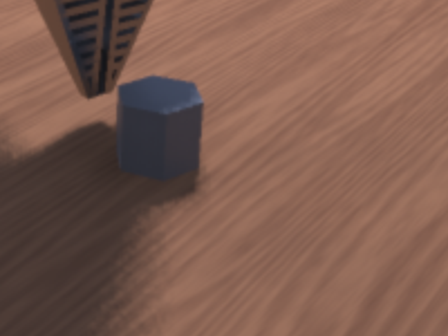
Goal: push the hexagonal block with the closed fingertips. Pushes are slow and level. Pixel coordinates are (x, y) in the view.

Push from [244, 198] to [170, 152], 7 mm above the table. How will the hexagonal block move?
It slides along with almost no turn.
